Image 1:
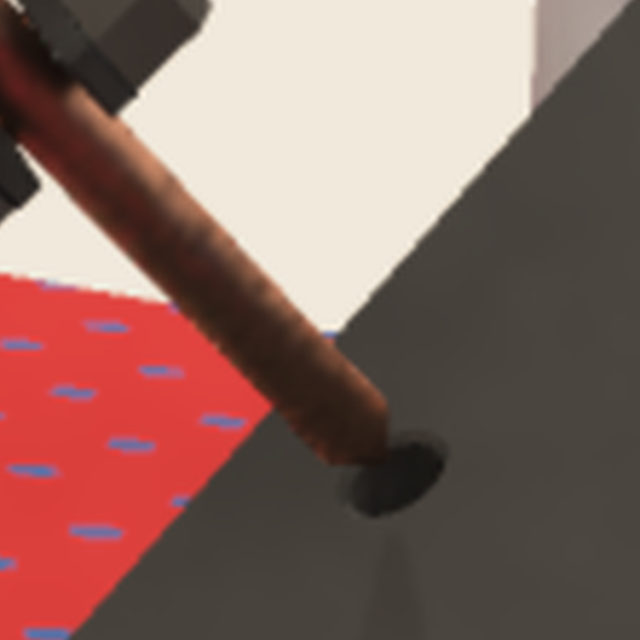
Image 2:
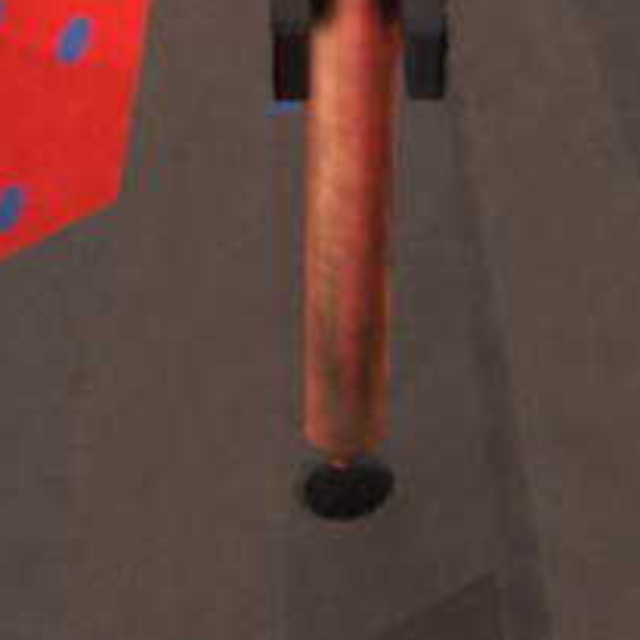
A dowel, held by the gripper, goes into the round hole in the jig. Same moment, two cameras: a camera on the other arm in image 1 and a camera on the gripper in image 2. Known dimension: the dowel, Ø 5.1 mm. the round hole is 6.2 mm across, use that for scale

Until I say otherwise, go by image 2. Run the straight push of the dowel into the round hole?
No. Tilt the dowel's back end 13° left and 2° farther from the camera, pivoting on its leading end. Then slide it straight in.

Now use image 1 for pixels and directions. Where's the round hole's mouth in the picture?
(392, 473)

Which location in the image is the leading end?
(380, 458)

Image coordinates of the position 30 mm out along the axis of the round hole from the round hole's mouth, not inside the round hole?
(204, 92)

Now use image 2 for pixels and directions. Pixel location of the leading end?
(345, 461)

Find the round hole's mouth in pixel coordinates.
(346, 480)

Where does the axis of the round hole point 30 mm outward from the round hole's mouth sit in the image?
(232, 118)

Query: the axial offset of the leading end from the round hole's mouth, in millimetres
2 mm

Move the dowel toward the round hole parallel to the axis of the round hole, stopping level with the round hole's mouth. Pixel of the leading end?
(350, 478)

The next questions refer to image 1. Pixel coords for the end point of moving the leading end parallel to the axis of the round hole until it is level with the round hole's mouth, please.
(389, 476)

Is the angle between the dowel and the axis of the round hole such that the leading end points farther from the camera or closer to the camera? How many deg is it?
farther, 1°
